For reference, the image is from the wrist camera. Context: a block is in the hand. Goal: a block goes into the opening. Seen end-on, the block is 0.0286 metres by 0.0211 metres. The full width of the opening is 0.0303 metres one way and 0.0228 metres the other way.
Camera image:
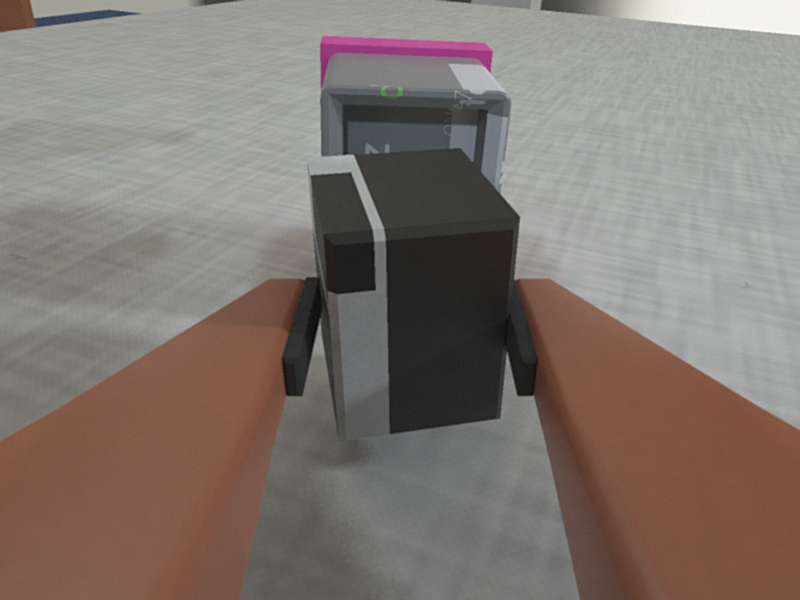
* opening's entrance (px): (411, 203)
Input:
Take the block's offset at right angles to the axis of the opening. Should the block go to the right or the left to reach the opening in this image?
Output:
The right
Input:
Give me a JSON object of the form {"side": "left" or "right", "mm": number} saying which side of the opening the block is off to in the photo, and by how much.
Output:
{"side": "left", "mm": 4.8}
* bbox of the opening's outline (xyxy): [341, 107, 490, 284]
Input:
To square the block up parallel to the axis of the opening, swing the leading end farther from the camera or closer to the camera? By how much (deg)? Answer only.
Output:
2° farther
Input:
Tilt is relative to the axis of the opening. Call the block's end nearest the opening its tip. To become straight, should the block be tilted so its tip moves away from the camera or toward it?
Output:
It should be tilted so its tip moves away from the camera.
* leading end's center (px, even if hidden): (385, 244)
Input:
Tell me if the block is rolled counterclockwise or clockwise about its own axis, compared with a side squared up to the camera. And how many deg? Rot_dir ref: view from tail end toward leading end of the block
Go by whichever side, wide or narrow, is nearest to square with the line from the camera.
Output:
18° clockwise
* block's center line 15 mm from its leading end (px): (405, 295)
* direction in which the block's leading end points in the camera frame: [-0.20, -0.51, 0.84]
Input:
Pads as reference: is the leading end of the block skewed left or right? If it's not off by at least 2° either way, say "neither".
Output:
left
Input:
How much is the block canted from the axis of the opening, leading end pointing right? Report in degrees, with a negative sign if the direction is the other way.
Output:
-8
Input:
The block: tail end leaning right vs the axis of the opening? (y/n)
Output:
yes
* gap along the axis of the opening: 12.6 mm
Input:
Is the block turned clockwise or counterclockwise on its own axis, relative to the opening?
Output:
counterclockwise
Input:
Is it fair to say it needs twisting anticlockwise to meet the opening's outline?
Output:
No
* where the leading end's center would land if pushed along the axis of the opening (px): (383, 211)
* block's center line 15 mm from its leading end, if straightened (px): (389, 295)
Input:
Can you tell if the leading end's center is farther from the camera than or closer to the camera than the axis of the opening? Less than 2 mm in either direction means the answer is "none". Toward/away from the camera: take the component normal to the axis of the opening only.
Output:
none
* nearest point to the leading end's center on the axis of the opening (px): (417, 235)
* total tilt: 8°
